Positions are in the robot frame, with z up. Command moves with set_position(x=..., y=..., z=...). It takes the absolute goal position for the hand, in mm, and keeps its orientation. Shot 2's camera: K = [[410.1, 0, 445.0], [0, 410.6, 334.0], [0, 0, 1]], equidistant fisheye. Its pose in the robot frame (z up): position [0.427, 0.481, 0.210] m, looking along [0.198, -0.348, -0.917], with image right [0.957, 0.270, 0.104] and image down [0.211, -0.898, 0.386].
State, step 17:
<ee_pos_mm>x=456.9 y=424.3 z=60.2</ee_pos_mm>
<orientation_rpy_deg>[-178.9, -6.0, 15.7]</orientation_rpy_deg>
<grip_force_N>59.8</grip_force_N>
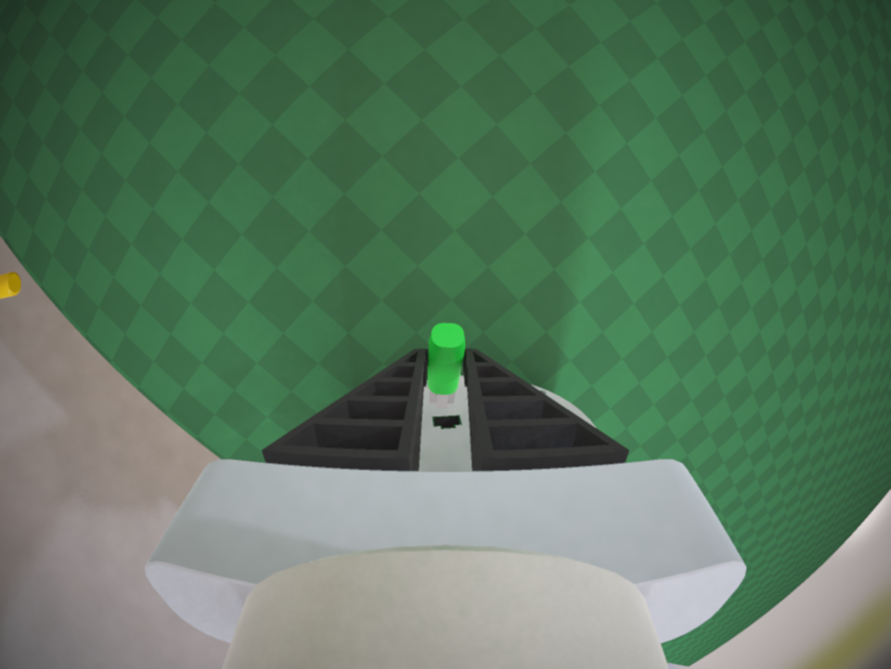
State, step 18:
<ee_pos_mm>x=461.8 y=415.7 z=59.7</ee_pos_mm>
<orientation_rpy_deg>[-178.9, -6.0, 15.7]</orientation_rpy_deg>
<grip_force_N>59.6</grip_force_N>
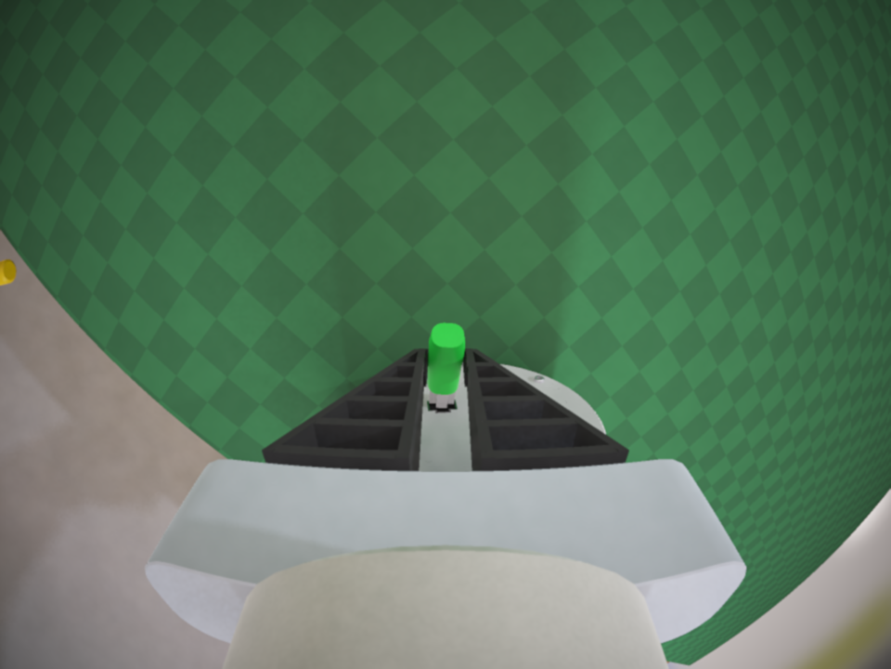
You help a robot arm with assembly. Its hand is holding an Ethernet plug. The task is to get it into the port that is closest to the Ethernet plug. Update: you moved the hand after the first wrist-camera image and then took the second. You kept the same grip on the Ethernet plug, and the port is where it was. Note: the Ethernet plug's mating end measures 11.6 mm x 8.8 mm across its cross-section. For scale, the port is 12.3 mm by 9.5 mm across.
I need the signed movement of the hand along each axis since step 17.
x=4.9 y=-8.6 z=-0.5
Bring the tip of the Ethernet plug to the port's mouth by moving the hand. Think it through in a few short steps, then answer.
Now at x=461.8 y=415.7 z=59.7
Move by x=0.8 y=-3.0 z=2.1
x: 461.8 + 0.8 = 462.6
y: 415.7 - 3.0 = 412.7
z: 59.7 + 2.1 = 61.8
So: set_position(x=462.6, y=412.7, z=61.8)
